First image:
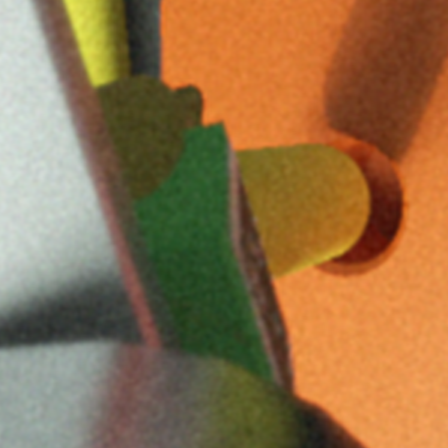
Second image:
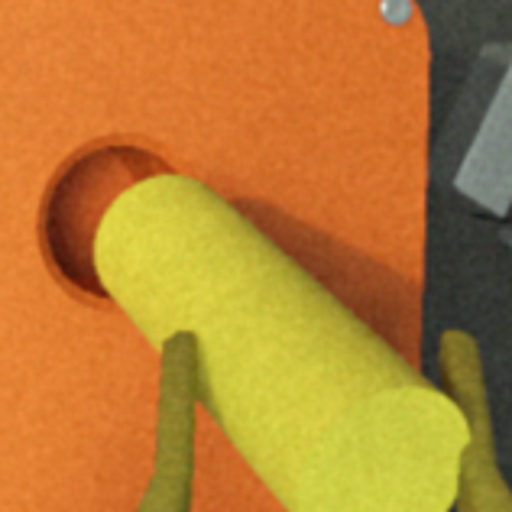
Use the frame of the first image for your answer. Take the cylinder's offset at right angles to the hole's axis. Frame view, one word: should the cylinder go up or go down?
down

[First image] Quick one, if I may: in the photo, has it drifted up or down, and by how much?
Up, 0.9 mm

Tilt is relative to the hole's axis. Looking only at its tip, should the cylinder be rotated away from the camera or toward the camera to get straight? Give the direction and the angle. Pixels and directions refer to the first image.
Toward the camera, 16°

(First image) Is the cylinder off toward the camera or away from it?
toward

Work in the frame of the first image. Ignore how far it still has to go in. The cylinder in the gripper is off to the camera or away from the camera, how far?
To the camera, 1.6 mm.

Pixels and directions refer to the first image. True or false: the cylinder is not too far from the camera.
True
